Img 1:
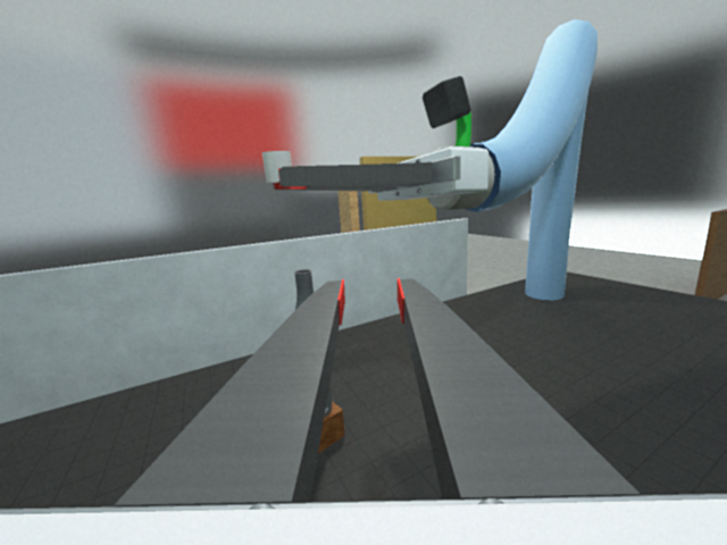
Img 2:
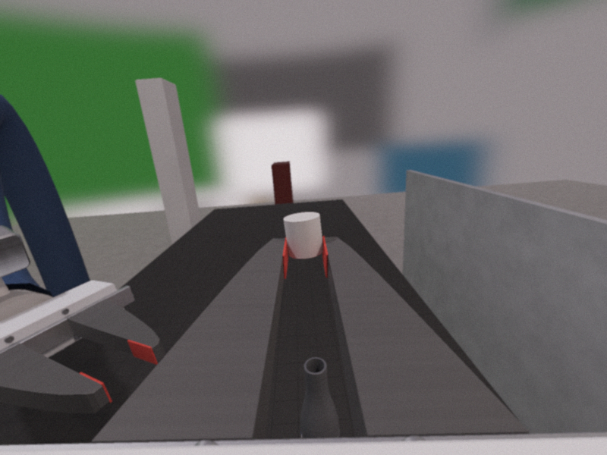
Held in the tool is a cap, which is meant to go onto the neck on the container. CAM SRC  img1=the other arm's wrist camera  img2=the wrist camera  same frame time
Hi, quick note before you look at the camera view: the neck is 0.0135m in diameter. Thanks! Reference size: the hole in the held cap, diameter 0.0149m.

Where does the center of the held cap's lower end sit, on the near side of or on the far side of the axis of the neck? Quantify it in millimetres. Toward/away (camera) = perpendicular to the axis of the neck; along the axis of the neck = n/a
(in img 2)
far side, 9.2 mm
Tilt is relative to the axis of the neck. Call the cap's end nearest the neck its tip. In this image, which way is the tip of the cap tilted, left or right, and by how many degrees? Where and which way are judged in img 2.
Right, 2.8 degrees
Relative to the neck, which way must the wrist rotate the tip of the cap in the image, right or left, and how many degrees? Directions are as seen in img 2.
Left, 2.8 degrees
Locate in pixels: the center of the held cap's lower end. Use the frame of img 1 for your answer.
(280, 182)
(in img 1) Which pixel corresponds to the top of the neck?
(302, 271)
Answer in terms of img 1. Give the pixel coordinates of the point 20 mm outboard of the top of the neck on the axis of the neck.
(300, 246)
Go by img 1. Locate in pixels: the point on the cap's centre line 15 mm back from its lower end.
(277, 160)
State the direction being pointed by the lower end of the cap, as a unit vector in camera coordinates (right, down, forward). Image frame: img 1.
[0.06, 0.95, 0.29]
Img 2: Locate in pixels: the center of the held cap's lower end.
(306, 252)
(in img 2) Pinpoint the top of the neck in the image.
(315, 365)
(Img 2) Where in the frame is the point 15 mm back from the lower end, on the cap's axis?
(302, 226)
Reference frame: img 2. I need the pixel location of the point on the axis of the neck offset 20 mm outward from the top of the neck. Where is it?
(313, 337)
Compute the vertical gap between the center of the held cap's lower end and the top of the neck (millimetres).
69.0 mm
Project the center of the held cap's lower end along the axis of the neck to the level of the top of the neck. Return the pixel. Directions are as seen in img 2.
(313, 354)
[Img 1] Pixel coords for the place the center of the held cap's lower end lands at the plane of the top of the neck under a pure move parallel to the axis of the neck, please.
(291, 273)
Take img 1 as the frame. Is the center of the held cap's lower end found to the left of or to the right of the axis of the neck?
left
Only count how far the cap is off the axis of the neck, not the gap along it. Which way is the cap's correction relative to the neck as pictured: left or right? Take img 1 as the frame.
Right
